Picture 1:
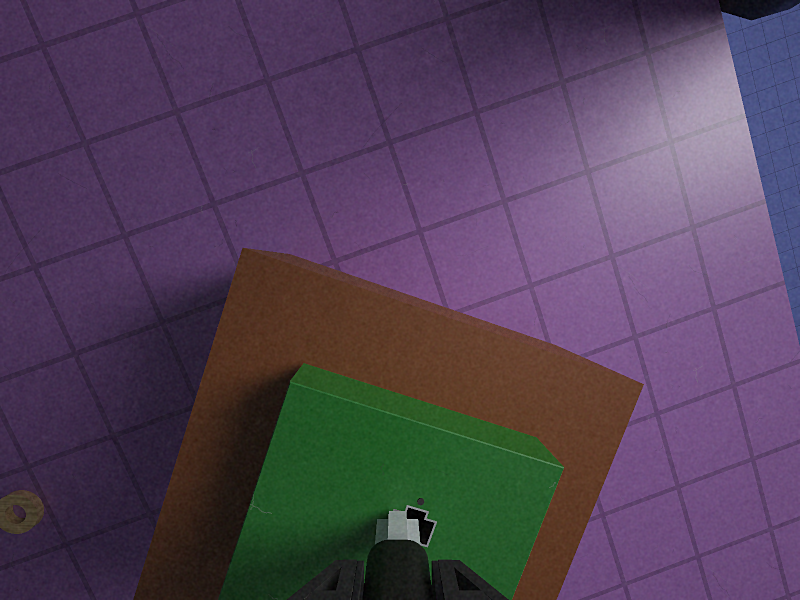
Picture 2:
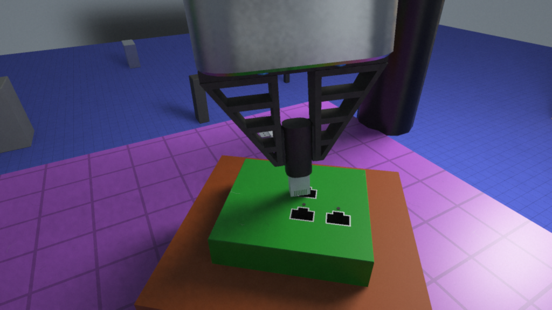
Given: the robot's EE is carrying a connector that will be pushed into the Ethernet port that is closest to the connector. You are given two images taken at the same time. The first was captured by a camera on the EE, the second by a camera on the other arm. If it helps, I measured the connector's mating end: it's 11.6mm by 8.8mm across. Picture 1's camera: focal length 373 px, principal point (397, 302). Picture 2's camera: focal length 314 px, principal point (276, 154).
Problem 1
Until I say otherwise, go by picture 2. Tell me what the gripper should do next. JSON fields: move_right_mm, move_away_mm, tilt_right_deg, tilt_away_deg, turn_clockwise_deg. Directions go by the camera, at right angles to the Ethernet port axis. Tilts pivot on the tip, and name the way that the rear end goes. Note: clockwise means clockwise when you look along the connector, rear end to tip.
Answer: {"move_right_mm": 3.7, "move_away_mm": 0.8, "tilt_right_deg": 4, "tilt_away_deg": -5, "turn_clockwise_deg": 19}
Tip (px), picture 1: (397, 529)
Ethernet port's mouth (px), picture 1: (410, 528)
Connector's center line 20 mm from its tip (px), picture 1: (397, 582)
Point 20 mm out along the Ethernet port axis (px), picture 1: (418, 587)
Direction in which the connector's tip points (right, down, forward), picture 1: [0.00, 0.00, 1.00]
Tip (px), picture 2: (299, 192)
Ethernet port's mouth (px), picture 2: (305, 193)
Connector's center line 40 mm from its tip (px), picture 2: (296, 131)
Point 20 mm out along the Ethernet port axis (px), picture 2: (307, 166)
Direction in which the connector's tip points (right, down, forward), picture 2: [0.07, 0.88, 0.47]
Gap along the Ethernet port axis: 0.8 mm
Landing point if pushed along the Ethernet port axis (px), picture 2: (299, 193)
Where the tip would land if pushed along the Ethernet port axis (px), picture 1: (397, 528)
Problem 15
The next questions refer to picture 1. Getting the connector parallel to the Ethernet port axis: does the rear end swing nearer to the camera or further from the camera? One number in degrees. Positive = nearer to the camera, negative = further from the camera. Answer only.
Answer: -6
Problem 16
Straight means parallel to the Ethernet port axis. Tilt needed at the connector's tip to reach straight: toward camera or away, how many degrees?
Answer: Toward, 6°
